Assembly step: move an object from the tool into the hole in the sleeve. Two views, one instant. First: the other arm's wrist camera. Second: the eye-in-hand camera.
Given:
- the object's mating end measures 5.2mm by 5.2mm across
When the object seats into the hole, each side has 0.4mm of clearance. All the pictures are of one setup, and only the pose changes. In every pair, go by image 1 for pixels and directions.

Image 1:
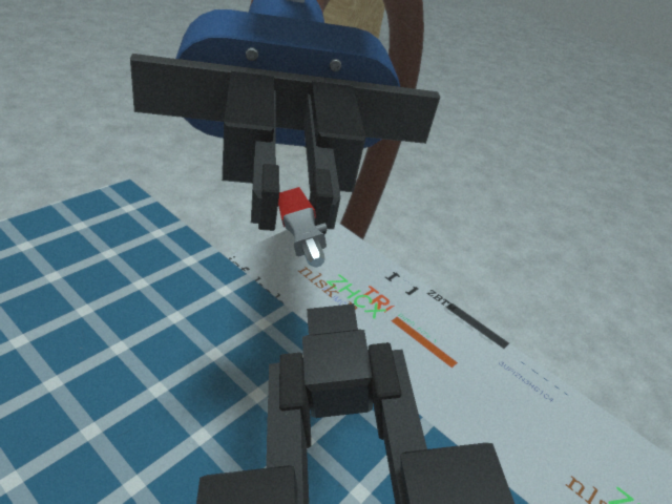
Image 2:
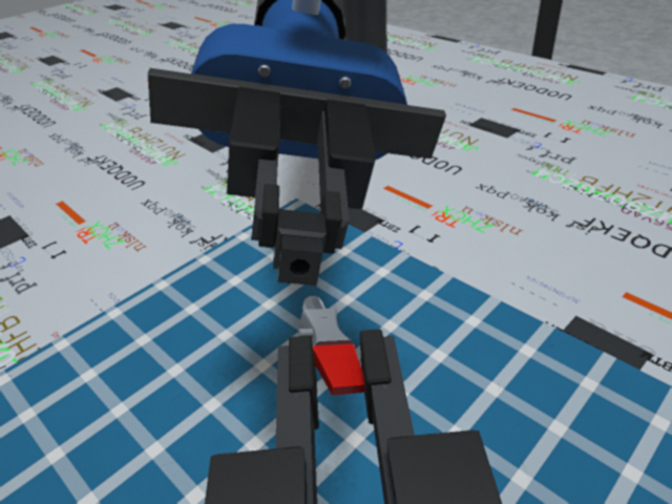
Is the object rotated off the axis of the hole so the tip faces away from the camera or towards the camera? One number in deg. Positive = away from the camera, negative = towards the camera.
0

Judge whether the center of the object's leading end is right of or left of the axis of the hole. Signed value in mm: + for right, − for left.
-2.4
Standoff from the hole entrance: 19.5 mm

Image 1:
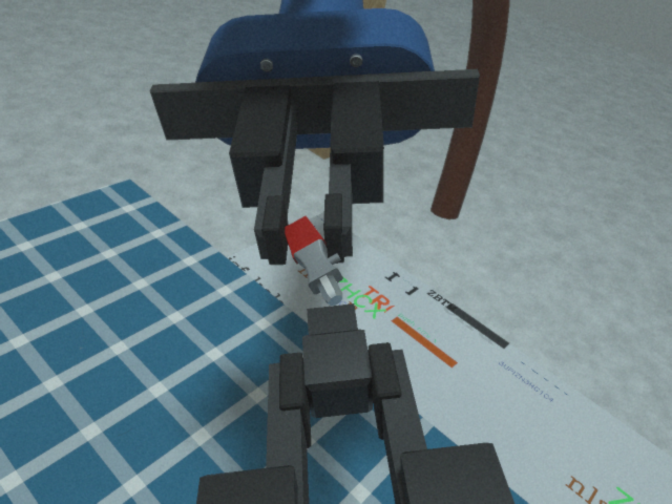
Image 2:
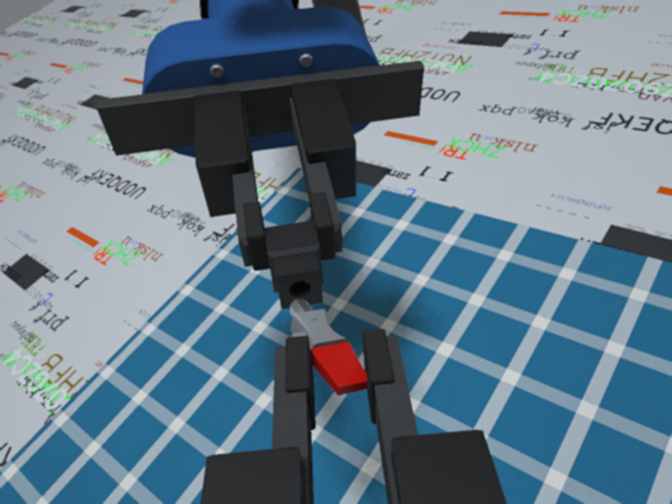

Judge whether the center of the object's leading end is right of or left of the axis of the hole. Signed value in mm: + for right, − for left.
+1.6
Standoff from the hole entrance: 6.3 mm

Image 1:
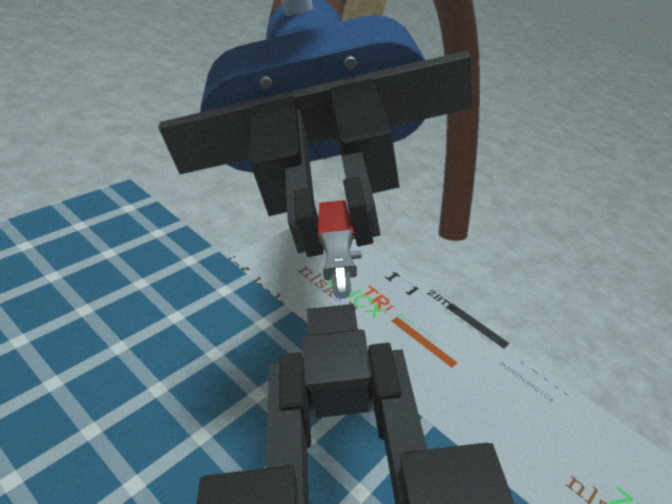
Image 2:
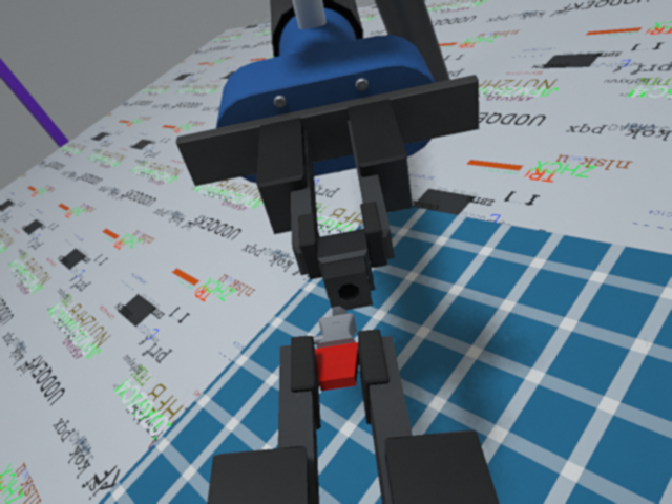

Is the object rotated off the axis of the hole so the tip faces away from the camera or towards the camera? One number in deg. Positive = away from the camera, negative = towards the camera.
+9

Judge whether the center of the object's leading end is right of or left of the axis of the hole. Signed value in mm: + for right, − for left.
+3.6
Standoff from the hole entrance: 8.2 mm

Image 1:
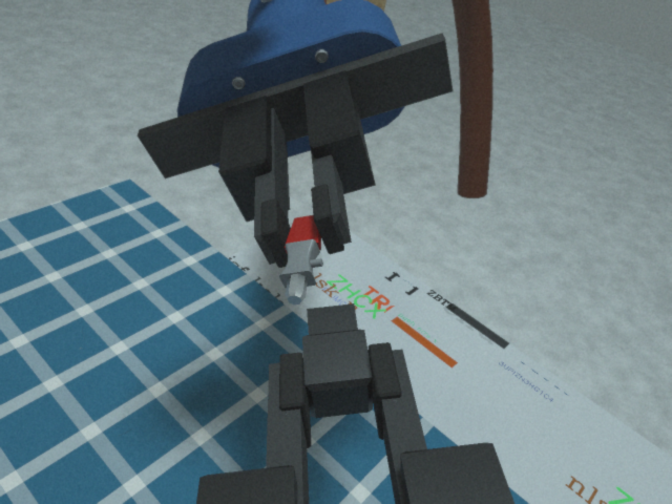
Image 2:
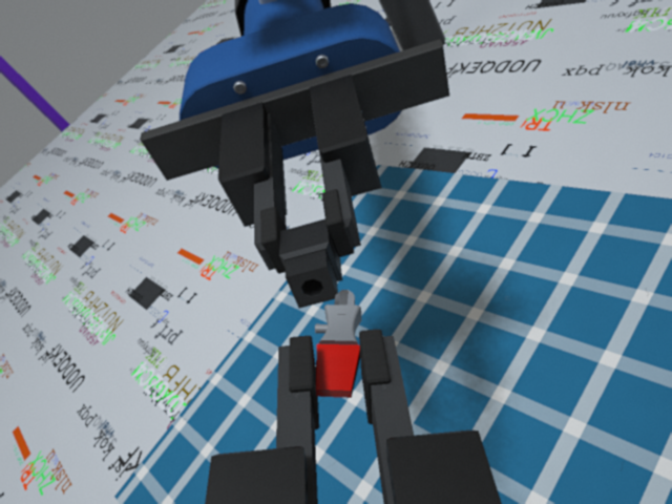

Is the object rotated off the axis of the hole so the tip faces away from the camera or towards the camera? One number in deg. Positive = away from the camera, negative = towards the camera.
0

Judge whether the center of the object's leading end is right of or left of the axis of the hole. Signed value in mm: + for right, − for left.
-9.6
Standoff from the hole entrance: 7.6 mm

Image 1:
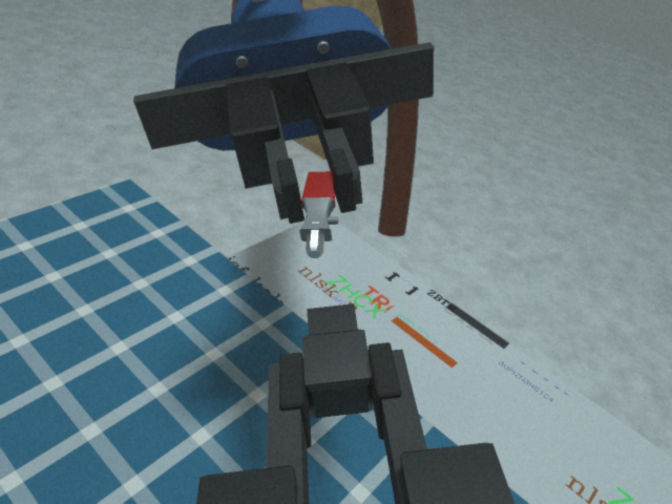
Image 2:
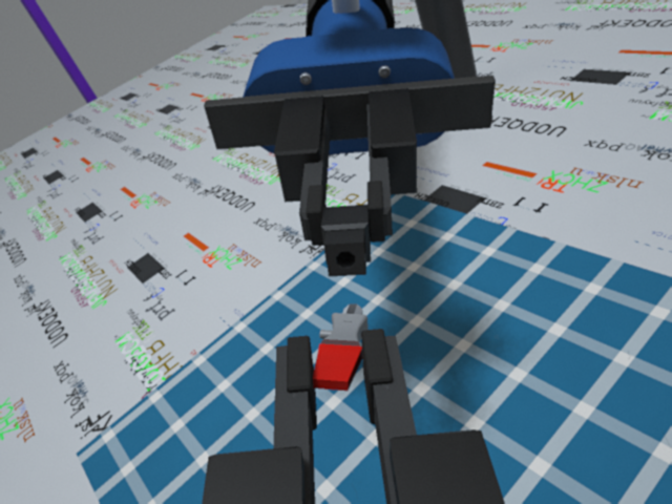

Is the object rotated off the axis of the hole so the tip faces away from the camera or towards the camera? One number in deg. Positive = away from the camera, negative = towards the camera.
+8

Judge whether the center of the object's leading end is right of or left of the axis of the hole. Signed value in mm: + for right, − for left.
-3.1
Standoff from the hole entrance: 25.2 mm
